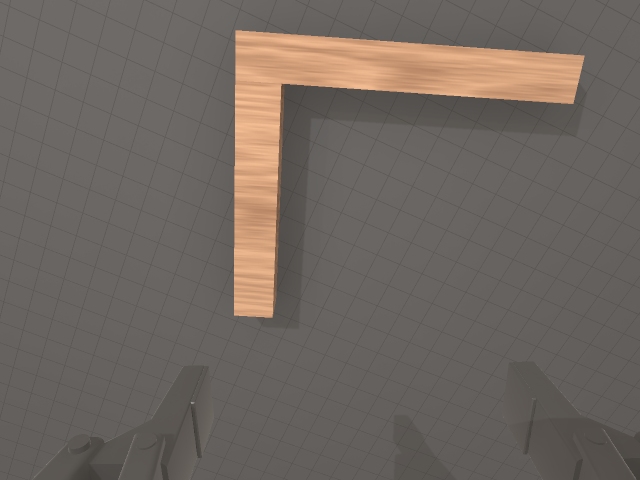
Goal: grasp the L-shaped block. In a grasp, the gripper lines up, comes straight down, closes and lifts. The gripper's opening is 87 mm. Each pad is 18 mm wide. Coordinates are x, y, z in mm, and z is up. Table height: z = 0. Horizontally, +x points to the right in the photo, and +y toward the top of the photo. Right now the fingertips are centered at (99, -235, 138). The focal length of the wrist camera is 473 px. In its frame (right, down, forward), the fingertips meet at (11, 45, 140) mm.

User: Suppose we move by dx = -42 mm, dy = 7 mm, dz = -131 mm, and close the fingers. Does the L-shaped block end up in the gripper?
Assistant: Yes.

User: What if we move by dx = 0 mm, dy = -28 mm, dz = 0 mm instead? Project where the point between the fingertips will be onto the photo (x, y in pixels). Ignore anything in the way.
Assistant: (355, 463)

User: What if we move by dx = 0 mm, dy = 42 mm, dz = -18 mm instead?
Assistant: (357, 238)

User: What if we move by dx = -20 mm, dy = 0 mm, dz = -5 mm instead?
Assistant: (291, 378)

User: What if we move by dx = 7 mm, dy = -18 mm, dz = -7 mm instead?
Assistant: (377, 423)

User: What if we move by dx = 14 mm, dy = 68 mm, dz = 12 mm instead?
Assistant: (432, 171)

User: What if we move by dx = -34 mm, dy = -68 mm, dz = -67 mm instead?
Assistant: (271, 420)

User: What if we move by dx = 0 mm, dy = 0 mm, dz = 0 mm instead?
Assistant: (357, 390)

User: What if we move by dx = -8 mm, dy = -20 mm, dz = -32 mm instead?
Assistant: (328, 379)
